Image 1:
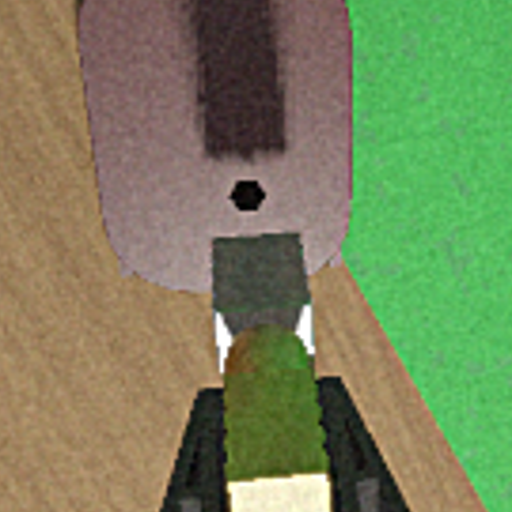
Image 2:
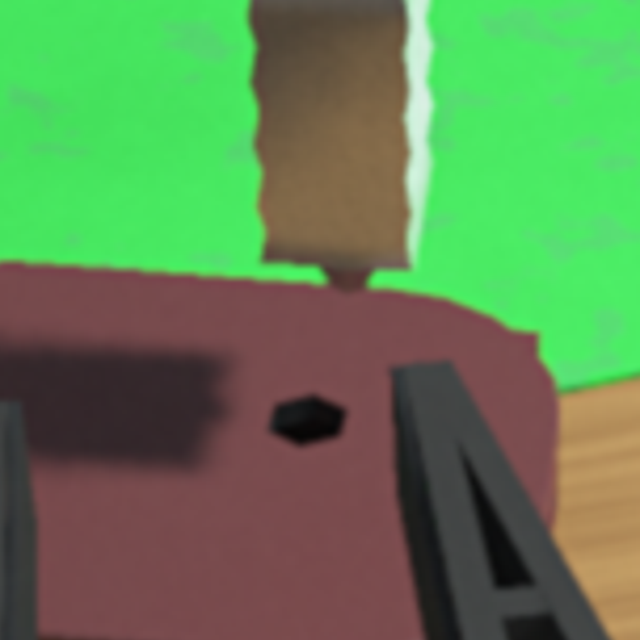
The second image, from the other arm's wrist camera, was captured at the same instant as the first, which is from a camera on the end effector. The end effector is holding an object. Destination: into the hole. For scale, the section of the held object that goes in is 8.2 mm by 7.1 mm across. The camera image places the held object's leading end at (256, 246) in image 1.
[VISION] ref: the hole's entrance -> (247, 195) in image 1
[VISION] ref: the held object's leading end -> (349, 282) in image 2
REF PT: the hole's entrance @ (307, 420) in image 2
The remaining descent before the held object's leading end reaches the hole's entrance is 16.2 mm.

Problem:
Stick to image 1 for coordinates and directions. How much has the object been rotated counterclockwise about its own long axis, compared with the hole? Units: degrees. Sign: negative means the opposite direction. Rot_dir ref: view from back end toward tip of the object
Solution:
2

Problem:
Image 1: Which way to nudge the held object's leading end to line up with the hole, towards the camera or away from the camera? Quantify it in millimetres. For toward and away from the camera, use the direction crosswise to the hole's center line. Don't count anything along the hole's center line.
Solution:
Towards, 4.3 mm
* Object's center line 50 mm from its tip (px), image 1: (269, 382)
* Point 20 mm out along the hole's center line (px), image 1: (251, 236)
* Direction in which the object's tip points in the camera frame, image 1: [-0.12, -0.54, 0.83]
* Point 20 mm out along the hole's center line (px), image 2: (300, 253)
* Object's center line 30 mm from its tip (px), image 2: (342, 4)
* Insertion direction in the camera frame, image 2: [0.01, 0.81, 0.58]
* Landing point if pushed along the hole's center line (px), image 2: (353, 416)
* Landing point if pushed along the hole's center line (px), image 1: (253, 212)
